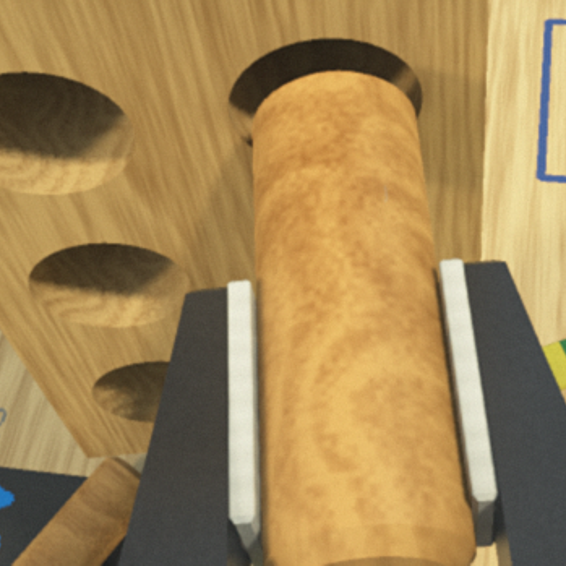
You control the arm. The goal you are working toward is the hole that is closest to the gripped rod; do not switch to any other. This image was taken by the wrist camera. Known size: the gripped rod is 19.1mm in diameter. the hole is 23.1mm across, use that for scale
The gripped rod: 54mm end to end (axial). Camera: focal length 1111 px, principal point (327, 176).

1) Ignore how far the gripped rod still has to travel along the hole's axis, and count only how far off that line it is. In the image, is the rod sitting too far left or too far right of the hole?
Right
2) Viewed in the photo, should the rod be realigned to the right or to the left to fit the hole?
Left
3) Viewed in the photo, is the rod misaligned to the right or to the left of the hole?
Right
